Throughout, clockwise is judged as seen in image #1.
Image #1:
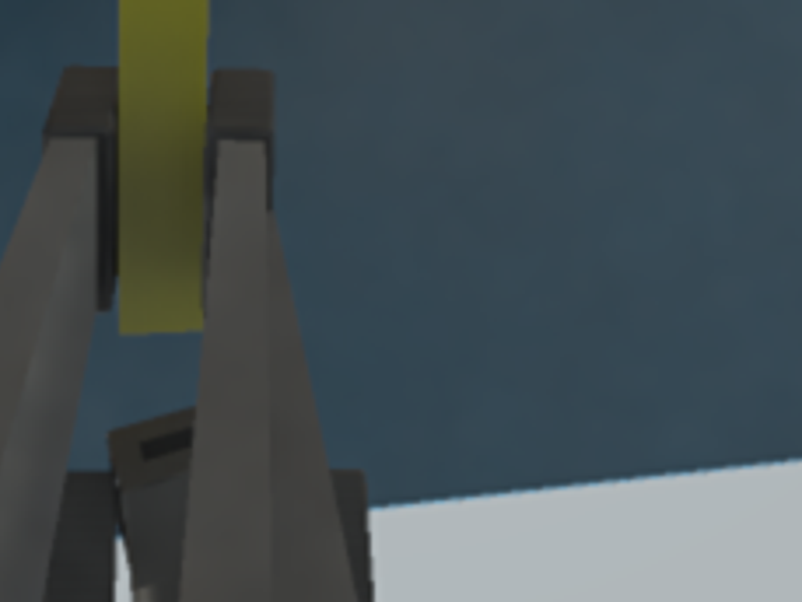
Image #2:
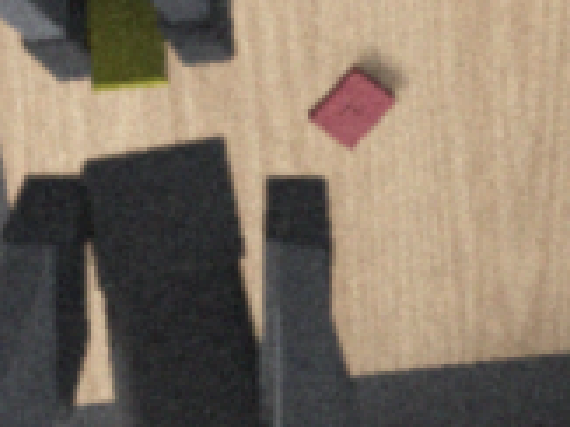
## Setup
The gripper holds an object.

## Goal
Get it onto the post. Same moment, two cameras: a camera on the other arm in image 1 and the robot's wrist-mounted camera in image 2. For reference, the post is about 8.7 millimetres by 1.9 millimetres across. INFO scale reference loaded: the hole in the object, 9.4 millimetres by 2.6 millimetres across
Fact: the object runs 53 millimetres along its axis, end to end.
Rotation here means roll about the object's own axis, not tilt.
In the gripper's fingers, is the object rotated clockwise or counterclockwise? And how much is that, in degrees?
9° counterclockwise
